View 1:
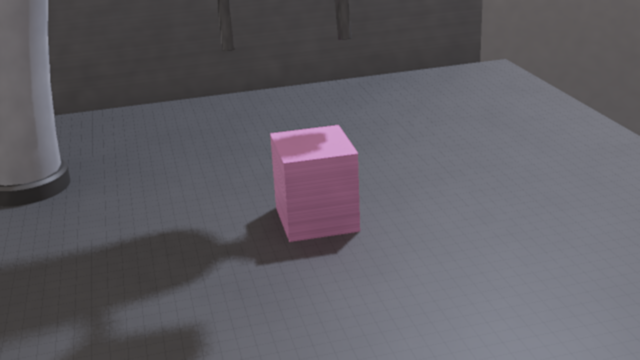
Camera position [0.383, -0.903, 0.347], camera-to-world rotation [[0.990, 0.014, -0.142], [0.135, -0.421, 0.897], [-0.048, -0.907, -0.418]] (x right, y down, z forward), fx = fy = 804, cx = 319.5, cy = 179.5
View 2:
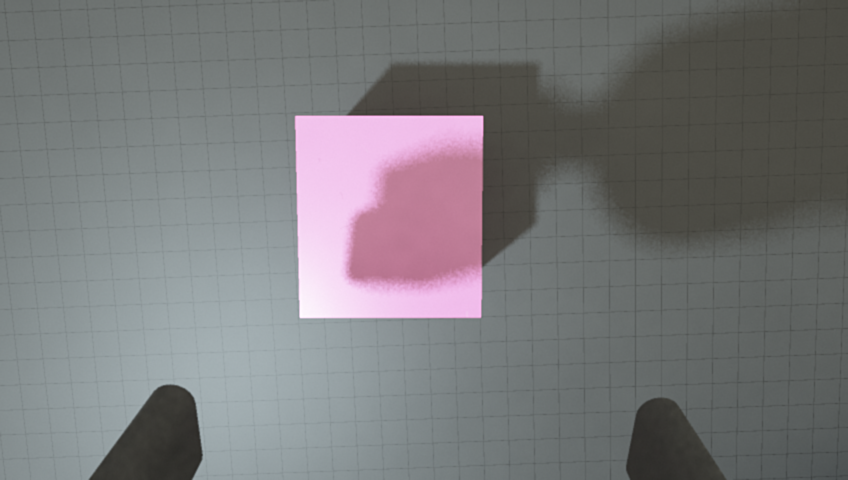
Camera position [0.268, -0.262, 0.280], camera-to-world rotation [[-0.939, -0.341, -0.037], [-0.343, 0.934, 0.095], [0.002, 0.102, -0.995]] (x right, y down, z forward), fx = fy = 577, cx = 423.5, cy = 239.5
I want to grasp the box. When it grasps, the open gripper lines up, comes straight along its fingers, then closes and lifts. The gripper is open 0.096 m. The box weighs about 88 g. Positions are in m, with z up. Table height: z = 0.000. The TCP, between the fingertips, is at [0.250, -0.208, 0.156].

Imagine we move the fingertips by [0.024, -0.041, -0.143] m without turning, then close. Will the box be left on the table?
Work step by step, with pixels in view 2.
Open fingertips: [297, 199] and [505, 204]
Their height above the table: 0.013 m
Way in: clear.
The fingers overlap it by 0.069 m from their tips.
Width at the pads: 0.065 m
Once gripped, the pads press on it head-on.
Weight: about 88 g
Center of mass: [395, 212]
The pads can hold that.
Answer: No

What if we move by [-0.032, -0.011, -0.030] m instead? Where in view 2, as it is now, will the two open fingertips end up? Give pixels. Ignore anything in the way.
[365, 382] and [713, 391]

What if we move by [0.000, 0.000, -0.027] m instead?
[238, 385] and [594, 394]

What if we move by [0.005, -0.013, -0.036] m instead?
[247, 326] and [586, 336]
